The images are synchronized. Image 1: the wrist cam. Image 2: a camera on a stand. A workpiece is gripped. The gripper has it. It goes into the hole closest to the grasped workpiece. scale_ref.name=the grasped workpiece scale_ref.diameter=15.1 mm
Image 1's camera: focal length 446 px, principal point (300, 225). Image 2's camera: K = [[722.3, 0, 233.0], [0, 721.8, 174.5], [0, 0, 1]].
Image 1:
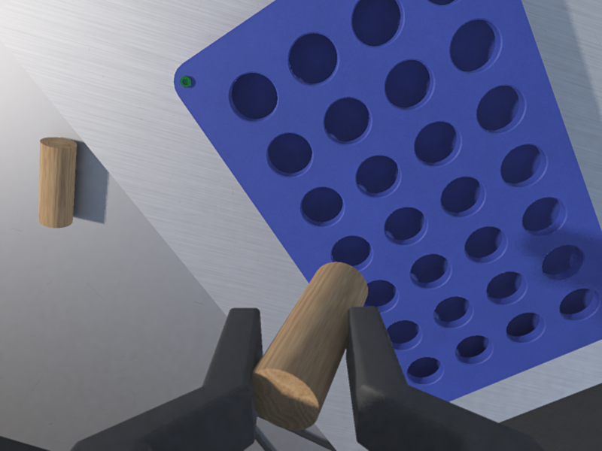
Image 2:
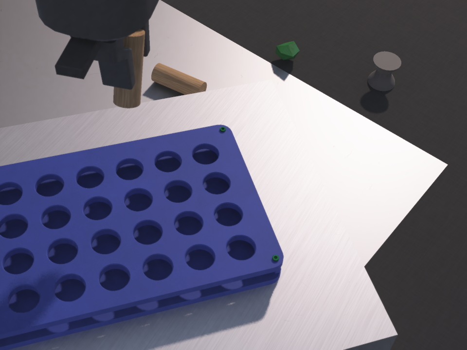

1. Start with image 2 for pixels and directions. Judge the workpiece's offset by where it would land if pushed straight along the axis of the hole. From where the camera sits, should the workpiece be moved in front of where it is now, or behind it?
behind
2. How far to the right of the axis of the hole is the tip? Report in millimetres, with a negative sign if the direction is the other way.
1.9
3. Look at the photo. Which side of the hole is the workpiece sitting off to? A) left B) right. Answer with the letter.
B
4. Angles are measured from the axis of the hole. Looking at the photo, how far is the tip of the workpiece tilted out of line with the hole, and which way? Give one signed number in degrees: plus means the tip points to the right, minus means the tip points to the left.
-7°
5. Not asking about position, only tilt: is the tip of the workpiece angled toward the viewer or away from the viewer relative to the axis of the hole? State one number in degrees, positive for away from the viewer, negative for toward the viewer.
-19
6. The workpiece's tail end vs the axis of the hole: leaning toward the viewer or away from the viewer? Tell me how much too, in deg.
19 deg away
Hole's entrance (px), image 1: (322, 207)
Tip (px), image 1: (340, 286)
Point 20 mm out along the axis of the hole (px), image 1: (325, 229)
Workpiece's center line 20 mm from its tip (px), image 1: (317, 331)
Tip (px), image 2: (126, 102)
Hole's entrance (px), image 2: (129, 169)
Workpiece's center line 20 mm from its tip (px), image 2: (128, 69)
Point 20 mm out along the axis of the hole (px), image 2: (127, 148)
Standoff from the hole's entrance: 61.8 mm
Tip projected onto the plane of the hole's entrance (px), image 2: (132, 172)
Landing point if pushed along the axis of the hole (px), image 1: (327, 201)
